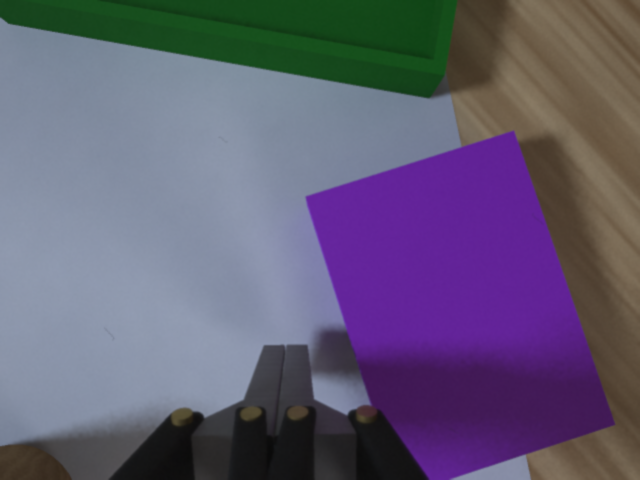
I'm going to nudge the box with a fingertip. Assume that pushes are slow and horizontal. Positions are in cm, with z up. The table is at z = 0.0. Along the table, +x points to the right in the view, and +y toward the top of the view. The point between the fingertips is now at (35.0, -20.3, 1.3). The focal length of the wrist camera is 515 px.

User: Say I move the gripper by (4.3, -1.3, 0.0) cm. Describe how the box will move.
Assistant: It slides, and turns counterclockwise by about 25° (seen from above).
